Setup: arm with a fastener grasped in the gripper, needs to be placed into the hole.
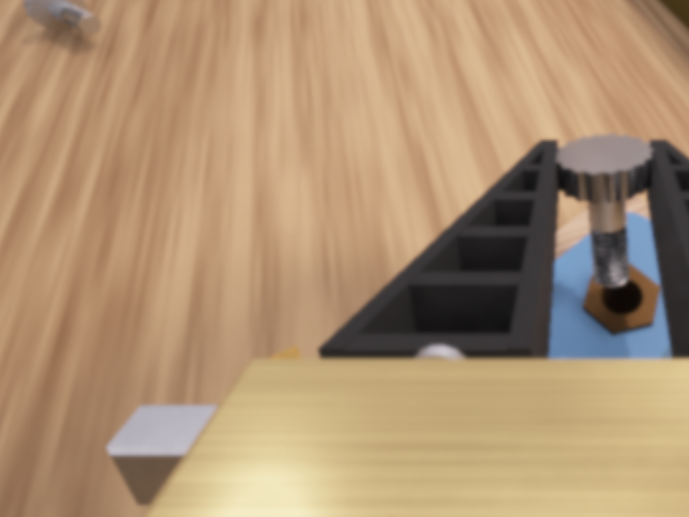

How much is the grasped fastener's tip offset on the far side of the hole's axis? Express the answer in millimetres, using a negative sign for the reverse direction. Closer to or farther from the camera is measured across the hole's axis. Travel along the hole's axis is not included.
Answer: -0.4

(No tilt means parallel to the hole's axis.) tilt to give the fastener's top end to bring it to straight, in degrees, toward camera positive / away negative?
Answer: +21°

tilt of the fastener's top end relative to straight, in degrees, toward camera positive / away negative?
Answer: -21°

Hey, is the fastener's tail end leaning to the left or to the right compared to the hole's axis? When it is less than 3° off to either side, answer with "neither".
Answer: left

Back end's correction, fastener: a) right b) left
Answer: a
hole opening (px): (622, 295)
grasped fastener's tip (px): (611, 276)
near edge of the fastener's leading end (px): (609, 287)
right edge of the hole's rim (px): (643, 297)
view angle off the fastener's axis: 55°
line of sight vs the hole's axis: 32°
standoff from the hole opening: 7.8 mm
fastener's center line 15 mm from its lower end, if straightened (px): (613, 233)
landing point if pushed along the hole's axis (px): (610, 296)
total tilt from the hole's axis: 22°
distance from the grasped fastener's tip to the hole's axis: 2.7 mm
